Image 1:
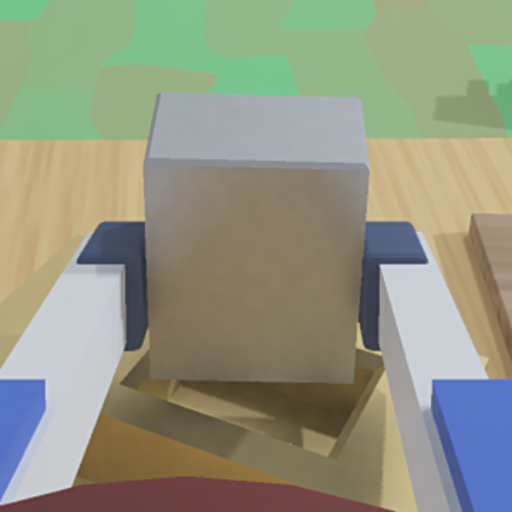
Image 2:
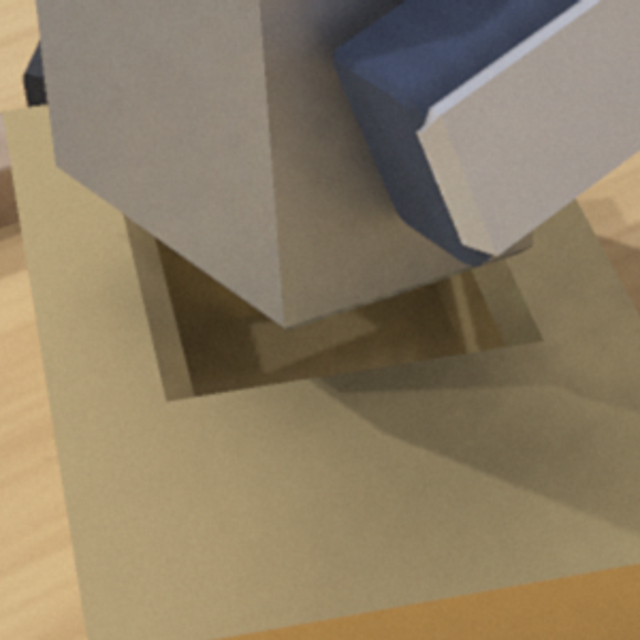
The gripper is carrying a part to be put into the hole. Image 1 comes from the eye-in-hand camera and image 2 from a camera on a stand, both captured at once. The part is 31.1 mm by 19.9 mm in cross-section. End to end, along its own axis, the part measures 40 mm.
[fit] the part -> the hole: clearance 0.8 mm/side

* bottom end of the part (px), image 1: (253, 341)
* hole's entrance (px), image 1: (258, 370)
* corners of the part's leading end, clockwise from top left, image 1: (166, 302), (342, 306), (348, 383), (155, 379)
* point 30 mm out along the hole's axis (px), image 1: (266, 212)
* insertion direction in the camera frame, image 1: [-0.05, 0.90, 0.43]
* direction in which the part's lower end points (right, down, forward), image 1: [-0.03, 0.88, 0.48]
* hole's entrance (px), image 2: (315, 251)
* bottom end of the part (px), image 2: (289, 214)
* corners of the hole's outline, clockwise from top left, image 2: (142, 179), (421, 139), (508, 332), (193, 382)
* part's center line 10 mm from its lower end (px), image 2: (279, 80)
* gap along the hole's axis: 4.1 mm
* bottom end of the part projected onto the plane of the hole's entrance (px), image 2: (296, 266)
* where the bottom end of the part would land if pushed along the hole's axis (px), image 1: (252, 361)
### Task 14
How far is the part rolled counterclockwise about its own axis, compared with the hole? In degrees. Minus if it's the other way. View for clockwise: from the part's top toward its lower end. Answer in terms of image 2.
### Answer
23
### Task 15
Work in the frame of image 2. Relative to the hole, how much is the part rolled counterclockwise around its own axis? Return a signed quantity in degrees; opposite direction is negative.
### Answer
23
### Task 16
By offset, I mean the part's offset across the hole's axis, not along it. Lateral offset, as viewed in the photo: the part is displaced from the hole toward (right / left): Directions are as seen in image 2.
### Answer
Left
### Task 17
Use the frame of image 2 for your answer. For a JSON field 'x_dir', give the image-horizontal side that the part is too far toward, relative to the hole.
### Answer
left
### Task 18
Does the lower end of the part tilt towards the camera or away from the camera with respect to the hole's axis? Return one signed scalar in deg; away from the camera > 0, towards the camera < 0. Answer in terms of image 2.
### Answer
0
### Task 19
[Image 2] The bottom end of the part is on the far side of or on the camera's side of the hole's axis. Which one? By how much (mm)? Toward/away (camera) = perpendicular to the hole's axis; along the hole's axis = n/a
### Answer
2.0 mm to the camera's side
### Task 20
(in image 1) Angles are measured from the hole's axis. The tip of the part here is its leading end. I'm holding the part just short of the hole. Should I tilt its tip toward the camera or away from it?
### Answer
Toward the camera.
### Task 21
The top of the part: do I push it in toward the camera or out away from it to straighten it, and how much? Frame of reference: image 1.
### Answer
Out away from the camera, 3 degrees
